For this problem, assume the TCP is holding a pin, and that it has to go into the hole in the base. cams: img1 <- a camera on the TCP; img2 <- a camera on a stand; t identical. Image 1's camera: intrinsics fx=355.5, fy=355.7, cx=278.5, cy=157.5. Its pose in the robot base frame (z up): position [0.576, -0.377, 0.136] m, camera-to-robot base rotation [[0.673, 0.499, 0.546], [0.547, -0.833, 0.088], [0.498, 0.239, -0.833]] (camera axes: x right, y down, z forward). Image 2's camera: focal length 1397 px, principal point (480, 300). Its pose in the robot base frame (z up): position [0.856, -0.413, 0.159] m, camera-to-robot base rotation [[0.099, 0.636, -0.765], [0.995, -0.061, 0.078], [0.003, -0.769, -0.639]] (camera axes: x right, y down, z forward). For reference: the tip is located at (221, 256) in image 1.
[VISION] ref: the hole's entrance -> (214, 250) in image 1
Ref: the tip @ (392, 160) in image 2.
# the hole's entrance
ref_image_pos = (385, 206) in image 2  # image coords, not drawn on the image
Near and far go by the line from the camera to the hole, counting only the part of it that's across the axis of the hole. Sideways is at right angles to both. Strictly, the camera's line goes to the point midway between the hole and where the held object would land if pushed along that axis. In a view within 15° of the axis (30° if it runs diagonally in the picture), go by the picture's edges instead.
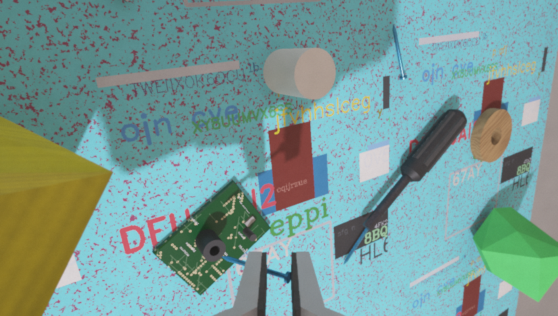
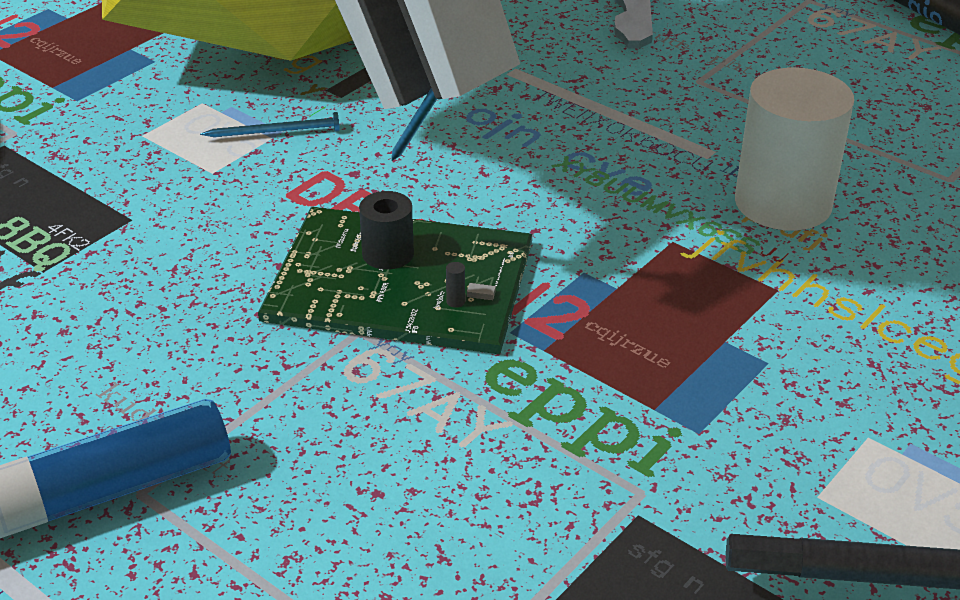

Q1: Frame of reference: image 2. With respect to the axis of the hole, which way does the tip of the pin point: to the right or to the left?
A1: left

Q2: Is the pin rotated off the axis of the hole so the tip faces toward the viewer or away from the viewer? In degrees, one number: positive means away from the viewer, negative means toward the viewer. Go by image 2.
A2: 24

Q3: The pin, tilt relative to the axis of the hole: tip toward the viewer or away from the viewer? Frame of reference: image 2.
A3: away

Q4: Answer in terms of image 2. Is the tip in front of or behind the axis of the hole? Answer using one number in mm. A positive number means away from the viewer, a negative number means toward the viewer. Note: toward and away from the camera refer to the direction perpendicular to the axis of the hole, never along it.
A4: 1.5
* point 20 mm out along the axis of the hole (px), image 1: (234, 276)
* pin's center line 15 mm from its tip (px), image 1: (255, 267)
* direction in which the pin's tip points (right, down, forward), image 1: [-0.88, -0.12, 0.47]
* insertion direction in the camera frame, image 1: [-0.50, -0.24, 0.83]
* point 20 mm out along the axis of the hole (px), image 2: (380, 109)
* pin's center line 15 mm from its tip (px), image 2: (421, 114)
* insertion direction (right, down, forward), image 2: [0.00, 0.77, 0.64]
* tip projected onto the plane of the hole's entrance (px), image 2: (393, 200)
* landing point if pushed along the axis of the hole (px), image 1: (213, 246)

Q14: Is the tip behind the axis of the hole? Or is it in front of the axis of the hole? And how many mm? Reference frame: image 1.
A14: 2.0 mm in front
